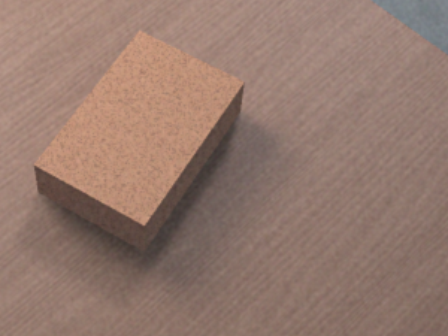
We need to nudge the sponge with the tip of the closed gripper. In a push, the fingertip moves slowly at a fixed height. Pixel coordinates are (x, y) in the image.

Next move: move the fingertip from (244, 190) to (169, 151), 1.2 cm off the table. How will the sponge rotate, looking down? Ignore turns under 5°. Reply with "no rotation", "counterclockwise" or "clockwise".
no rotation
